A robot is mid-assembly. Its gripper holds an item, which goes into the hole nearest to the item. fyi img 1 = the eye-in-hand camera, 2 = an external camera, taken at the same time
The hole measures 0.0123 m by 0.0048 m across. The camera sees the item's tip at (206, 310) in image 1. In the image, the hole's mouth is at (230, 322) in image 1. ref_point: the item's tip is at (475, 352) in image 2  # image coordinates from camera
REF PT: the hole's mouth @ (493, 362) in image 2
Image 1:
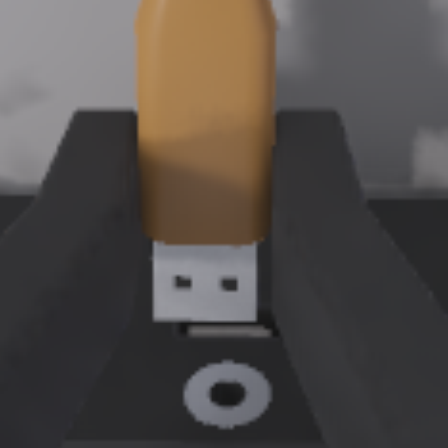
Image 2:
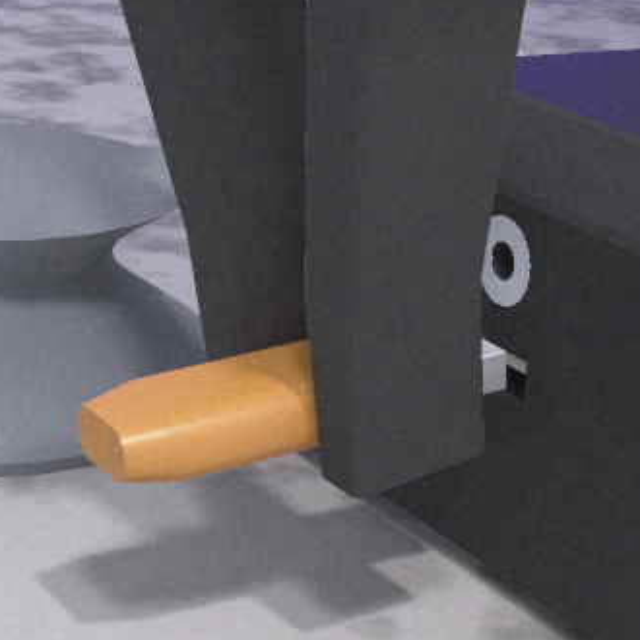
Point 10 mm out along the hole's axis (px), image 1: (229, 260)
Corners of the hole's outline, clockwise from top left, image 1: (179, 307), (281, 308), (281, 336), (177, 335)
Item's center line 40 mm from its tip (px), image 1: (206, 5)
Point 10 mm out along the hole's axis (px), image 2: (417, 373)
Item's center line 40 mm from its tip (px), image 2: (139, 434)
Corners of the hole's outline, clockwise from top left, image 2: (464, 325), (528, 359), (524, 401), (460, 365)
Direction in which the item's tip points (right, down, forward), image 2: [0.87, -0.19, 0.46]
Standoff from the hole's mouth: 4.5 mm
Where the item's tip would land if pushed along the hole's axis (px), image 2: (510, 347)
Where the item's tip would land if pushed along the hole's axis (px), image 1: (206, 337)

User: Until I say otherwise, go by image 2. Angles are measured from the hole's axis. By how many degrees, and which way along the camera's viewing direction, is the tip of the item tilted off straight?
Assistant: 2.9° toward the camera

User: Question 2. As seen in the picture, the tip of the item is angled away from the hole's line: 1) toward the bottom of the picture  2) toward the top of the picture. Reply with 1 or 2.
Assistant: 2

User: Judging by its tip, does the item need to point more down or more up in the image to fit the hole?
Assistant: down

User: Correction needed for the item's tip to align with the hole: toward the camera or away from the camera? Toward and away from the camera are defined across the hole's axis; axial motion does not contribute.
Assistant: Away

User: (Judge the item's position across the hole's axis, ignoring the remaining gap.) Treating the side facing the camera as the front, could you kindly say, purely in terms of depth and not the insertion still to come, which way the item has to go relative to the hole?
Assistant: Toward the back

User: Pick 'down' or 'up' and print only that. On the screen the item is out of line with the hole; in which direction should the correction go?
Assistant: down

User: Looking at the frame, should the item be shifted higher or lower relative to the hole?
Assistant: Lower
